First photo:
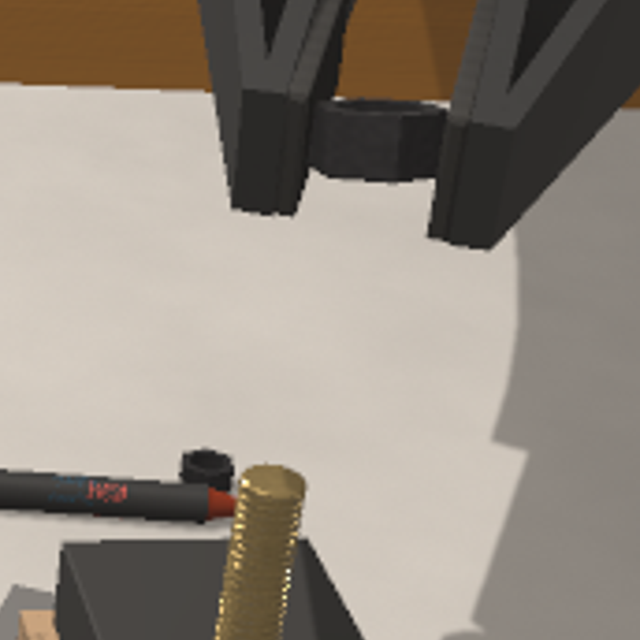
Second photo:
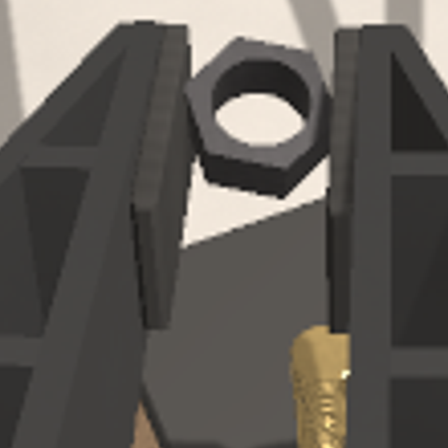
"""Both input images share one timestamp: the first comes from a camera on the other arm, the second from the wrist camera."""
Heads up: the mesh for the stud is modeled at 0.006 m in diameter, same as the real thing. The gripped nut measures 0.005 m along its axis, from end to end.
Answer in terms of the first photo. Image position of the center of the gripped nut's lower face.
(375, 172)

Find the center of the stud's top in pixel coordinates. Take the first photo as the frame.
(273, 478)

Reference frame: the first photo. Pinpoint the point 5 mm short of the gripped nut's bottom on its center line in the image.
(380, 108)

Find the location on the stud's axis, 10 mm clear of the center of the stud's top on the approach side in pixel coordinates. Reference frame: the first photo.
(291, 374)

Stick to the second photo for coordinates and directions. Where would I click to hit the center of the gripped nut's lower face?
(258, 135)

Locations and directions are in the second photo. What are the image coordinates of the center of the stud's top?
(324, 352)

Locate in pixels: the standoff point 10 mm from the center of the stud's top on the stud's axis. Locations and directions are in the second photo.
(321, 288)

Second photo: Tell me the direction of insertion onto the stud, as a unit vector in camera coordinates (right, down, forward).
[0.01, 0.73, 0.68]

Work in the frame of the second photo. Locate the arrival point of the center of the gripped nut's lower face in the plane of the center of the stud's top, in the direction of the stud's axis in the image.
(277, 342)

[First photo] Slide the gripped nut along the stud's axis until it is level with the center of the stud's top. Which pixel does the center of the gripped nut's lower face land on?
(318, 492)

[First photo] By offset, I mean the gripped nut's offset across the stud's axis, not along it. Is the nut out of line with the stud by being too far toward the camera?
Yes

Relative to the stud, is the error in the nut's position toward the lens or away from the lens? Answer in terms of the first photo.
Toward the lens

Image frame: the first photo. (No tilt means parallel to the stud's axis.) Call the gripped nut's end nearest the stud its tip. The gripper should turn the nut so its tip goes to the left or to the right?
So the tip goes to the left.

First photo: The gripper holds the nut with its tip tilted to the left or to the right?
The tip is tilted to the right.

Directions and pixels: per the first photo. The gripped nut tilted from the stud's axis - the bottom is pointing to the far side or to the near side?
near side

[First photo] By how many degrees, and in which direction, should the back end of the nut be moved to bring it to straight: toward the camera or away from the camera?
10°, toward the camera

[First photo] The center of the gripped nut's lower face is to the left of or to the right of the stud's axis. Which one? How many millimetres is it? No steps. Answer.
4.0 mm right
